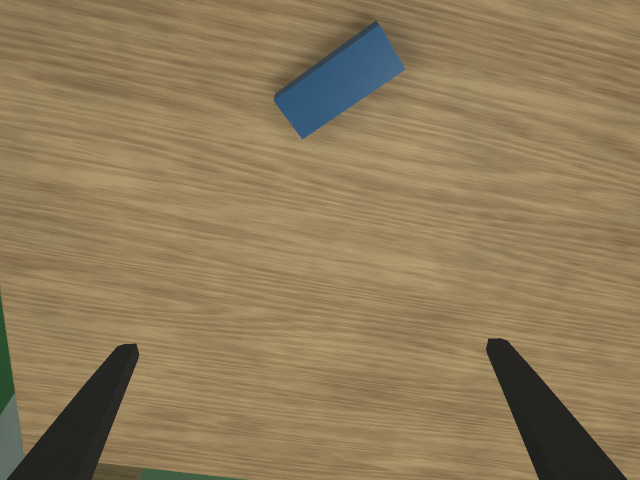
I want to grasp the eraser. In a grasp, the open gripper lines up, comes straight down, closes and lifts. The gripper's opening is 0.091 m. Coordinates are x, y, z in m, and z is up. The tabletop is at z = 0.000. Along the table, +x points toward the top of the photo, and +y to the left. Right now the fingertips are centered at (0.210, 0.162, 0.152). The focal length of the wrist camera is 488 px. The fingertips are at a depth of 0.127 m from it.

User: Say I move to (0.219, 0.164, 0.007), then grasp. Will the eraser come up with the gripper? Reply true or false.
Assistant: false

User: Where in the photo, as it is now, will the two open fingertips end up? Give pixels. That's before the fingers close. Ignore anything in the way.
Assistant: (217, 127) and (399, 126)
